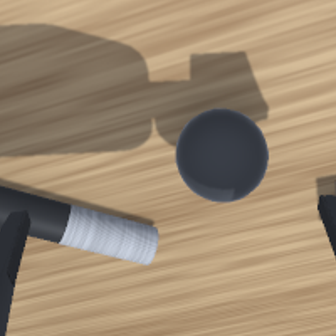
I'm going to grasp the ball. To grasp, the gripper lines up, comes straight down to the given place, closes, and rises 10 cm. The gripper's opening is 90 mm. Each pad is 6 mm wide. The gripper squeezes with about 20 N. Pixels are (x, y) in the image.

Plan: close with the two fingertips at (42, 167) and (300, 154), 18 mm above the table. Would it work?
Yes.
